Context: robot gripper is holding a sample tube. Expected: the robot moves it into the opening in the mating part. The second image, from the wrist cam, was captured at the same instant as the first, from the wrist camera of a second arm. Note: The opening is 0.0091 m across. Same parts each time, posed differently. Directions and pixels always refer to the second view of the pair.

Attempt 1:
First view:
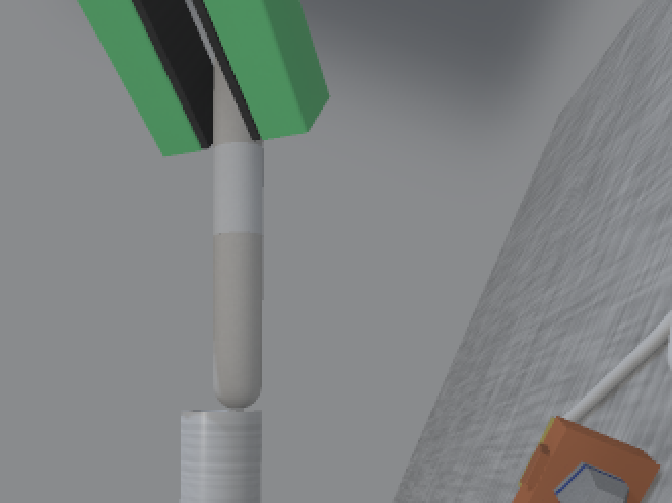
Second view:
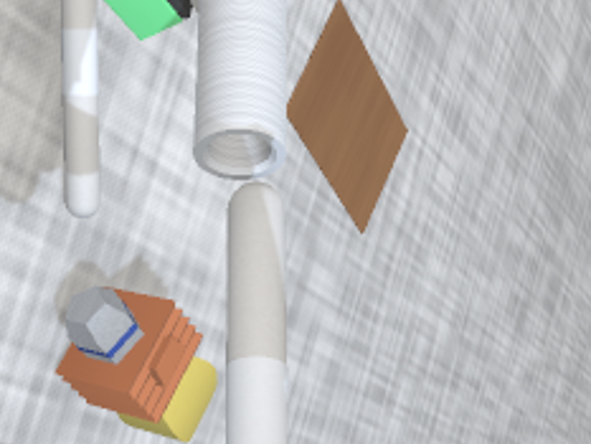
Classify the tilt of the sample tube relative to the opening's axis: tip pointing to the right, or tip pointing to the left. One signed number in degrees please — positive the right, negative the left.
-1
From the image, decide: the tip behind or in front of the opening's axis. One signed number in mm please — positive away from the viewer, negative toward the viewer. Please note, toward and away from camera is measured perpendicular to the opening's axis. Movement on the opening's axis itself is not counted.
8.2
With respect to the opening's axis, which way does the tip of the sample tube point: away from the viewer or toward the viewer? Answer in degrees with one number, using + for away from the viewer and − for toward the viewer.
0
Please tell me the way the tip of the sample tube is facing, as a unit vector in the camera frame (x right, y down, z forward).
[0.01, -0.91, 0.42]

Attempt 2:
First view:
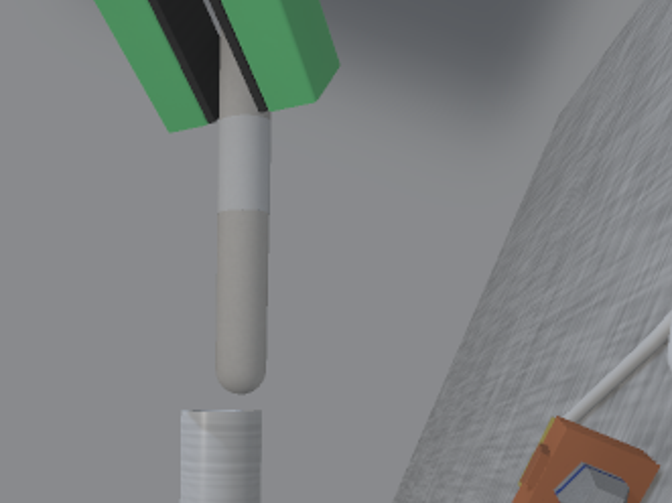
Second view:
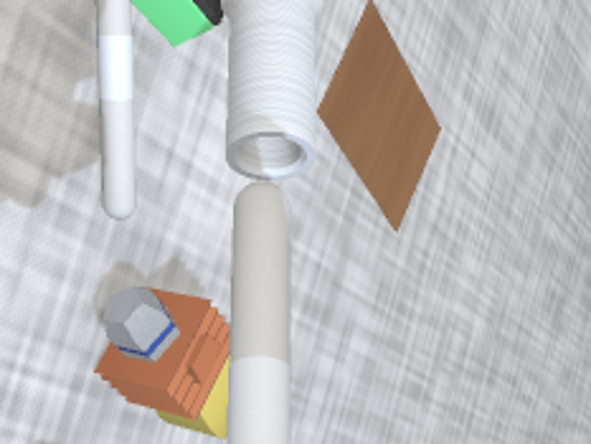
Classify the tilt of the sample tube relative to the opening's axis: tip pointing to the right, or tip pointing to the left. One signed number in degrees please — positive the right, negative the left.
0
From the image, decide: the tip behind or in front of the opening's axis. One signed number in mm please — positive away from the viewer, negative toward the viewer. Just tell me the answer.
3.6
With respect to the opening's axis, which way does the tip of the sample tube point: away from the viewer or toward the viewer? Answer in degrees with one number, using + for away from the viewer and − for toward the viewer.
0
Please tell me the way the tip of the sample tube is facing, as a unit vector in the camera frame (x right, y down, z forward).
[0.03, -0.91, 0.42]

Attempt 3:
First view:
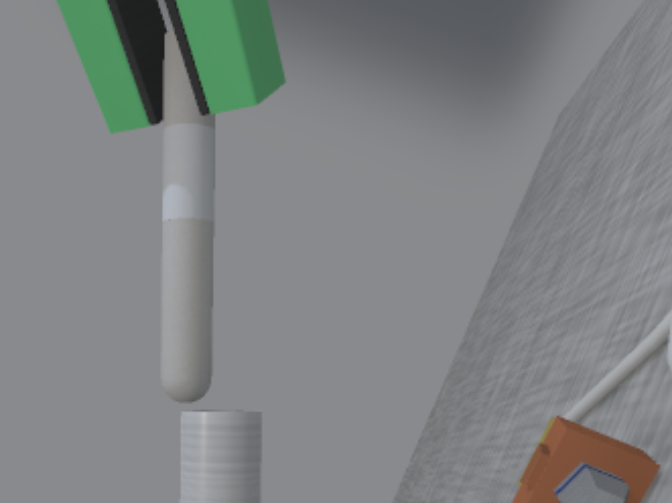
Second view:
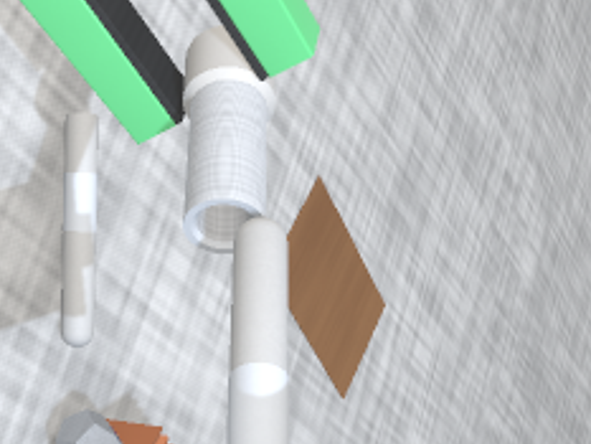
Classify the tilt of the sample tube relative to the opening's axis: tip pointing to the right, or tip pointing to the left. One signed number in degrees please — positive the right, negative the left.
0
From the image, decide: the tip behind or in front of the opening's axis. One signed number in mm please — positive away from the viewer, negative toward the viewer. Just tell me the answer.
-2.3
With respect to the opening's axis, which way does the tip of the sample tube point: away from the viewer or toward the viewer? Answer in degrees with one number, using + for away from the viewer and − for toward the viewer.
0
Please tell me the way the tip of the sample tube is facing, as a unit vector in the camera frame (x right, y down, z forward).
[0.03, -0.80, 0.60]
